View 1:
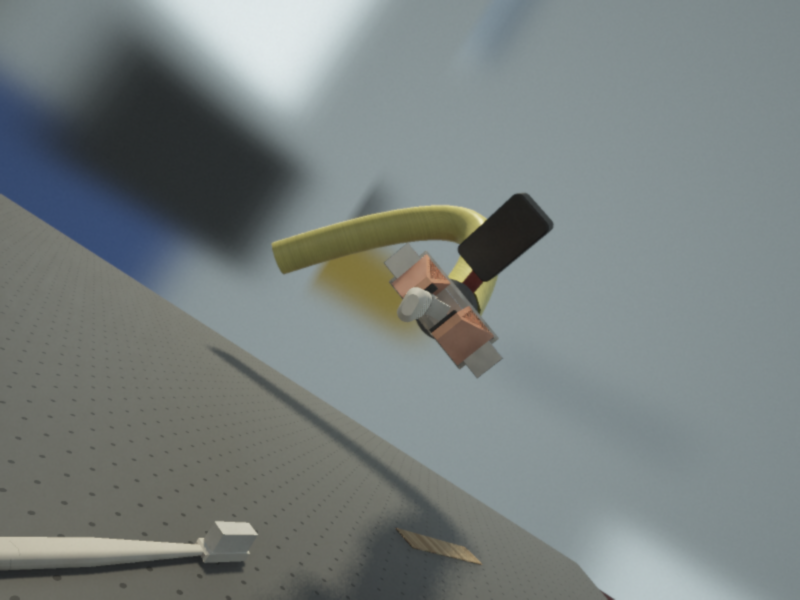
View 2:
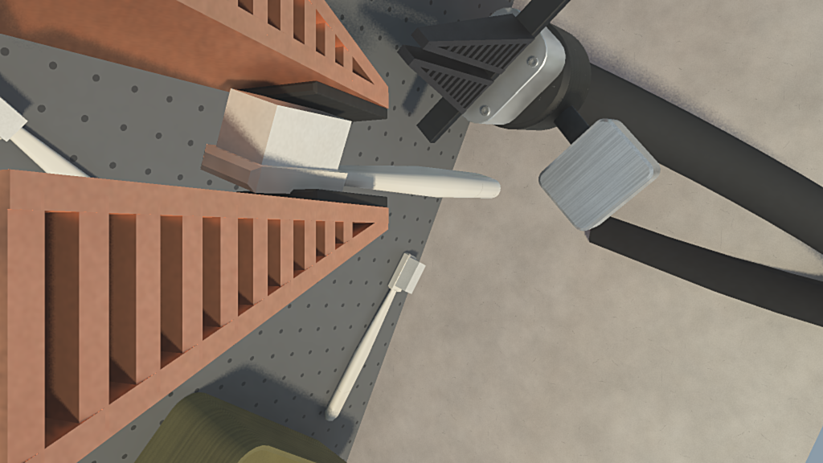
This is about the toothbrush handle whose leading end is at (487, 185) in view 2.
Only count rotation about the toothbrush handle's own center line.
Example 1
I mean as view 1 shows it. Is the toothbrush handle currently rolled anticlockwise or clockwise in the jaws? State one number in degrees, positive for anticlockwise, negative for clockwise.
21
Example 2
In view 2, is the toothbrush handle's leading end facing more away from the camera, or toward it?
away
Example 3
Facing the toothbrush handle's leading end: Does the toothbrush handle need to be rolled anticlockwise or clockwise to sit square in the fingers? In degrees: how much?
clockwise, 21 degrees
